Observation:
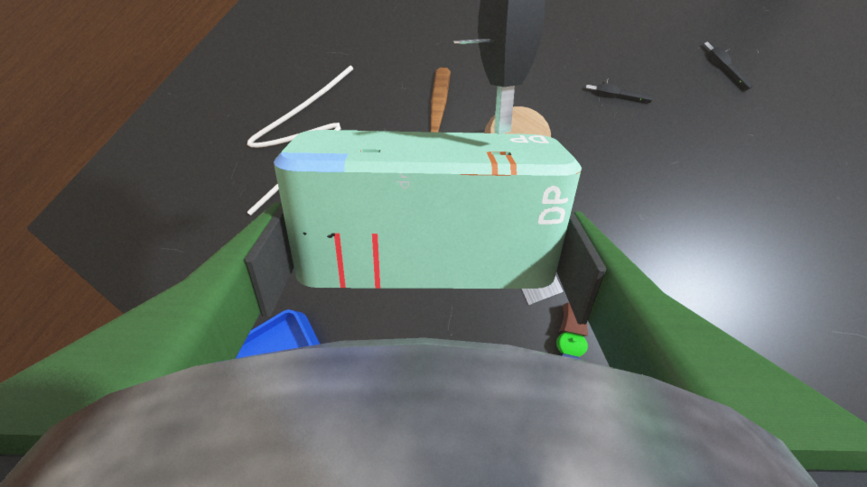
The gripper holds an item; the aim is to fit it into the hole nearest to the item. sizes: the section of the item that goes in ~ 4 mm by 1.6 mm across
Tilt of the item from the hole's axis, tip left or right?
right
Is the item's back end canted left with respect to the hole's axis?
yes
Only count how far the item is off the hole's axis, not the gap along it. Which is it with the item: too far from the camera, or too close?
Too far from the camera, 3.7 mm.
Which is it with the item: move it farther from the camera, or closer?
Move it closer to the camera, 3.7 mm.
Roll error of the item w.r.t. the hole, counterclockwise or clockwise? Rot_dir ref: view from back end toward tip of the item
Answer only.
counterclockwise
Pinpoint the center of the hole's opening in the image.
(501, 153)
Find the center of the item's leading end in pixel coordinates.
(502, 132)
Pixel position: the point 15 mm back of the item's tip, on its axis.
(507, 61)
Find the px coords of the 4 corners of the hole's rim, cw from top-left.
(490, 151), (510, 152), (512, 155), (492, 154)
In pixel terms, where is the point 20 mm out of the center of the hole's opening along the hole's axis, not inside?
(513, 58)
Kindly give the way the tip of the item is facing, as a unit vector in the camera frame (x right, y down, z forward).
[0.02, 0.86, 0.51]
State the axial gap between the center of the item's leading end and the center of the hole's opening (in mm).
3.8
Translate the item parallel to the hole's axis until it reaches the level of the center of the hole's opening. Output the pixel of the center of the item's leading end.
(500, 148)
